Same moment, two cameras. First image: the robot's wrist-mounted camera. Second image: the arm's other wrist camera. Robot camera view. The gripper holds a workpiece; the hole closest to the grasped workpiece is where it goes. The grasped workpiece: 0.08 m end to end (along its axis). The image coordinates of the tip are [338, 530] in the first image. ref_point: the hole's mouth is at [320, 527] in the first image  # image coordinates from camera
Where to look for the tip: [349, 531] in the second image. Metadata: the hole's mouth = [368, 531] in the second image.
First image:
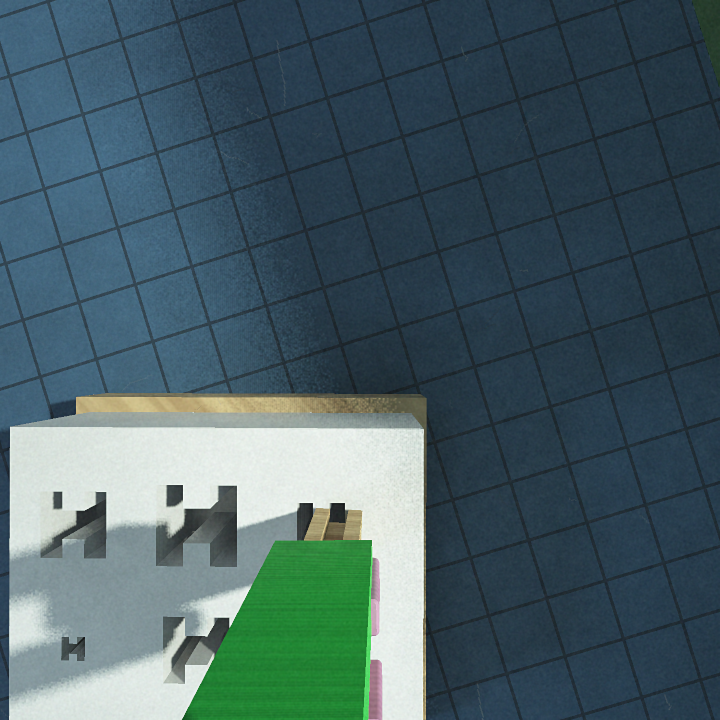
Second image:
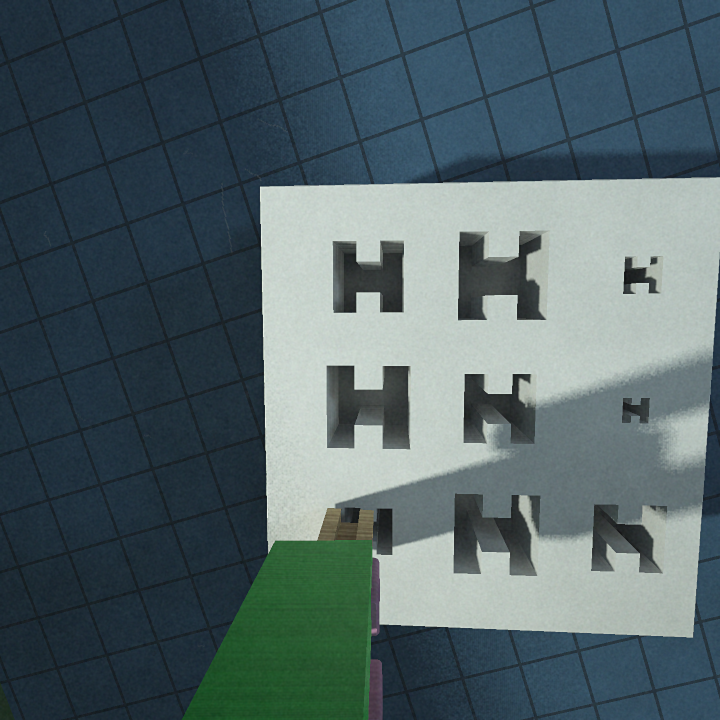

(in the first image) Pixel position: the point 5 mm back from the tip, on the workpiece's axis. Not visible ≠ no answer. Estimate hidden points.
[337, 537]

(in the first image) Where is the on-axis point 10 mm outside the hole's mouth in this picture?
[317, 537]

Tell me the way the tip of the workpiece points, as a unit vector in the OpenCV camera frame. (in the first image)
[0.04, -0.05, 1.00]

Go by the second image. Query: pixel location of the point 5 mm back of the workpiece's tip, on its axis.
[348, 537]

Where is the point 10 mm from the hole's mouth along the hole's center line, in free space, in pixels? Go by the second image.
[366, 545]

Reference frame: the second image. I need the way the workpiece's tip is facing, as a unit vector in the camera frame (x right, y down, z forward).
[0.04, -0.05, 1.00]

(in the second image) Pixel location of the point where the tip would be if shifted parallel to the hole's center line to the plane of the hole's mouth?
[350, 528]

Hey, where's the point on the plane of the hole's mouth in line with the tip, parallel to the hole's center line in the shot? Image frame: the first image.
[338, 529]

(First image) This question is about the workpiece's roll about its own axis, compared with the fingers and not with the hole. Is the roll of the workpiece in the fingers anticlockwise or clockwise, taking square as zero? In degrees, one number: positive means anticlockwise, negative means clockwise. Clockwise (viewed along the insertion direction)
-4

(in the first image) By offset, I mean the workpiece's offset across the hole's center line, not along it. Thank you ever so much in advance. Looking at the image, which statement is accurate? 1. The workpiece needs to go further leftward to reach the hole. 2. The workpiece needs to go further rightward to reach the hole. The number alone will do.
1

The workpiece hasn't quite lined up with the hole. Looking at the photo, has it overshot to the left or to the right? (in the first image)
It has overshot to the right.

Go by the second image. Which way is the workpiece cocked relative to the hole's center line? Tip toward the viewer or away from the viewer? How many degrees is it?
away, 3 degrees

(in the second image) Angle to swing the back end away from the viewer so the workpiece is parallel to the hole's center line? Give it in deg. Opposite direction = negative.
3
